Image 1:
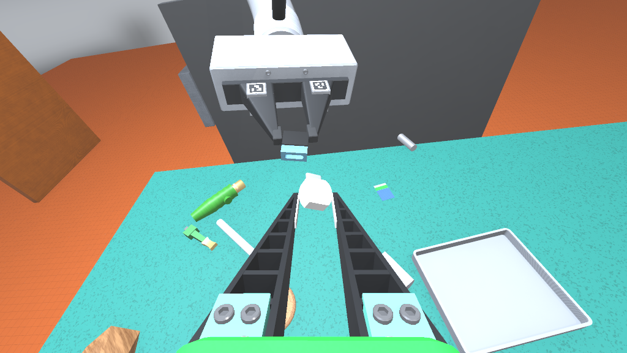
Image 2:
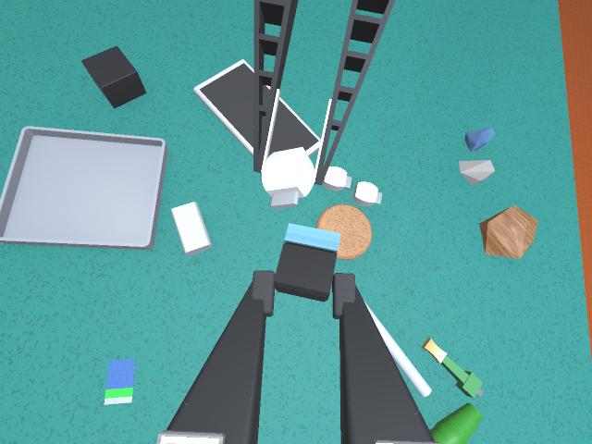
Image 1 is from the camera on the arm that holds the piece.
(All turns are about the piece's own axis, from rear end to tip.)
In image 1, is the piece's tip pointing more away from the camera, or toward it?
away
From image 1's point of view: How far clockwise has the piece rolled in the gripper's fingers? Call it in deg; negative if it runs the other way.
+27
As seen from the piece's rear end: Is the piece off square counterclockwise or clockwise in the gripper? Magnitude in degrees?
clockwise, 27 degrees
